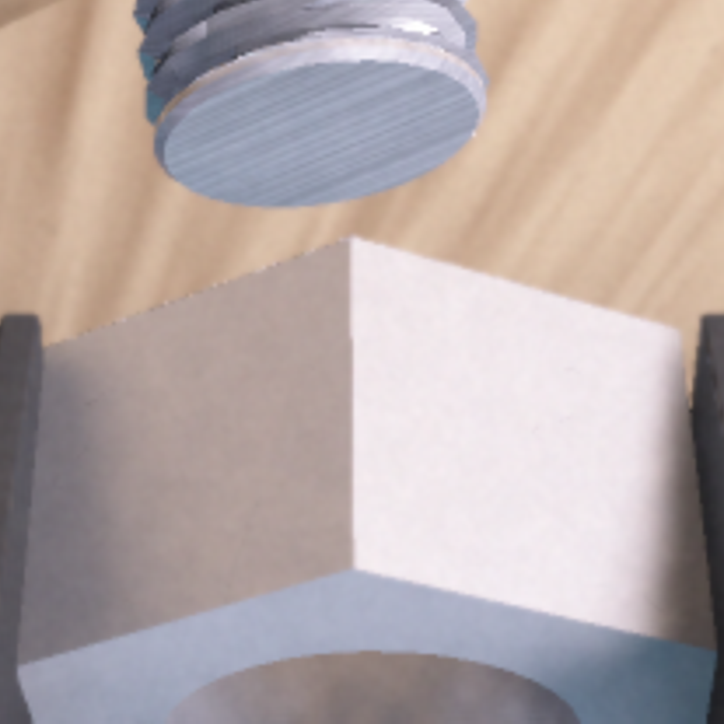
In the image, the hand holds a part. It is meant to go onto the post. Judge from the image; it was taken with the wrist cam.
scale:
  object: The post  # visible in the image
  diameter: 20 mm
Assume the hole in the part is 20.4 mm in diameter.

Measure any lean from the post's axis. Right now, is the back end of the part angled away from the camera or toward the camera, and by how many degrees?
Toward the camera, 10.0 degrees

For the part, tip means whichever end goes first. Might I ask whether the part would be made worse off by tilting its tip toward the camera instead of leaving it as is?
No

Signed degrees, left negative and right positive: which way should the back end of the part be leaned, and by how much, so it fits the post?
+7.3°

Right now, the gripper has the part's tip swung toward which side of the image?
Right

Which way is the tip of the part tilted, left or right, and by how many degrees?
Right, 7.3 degrees
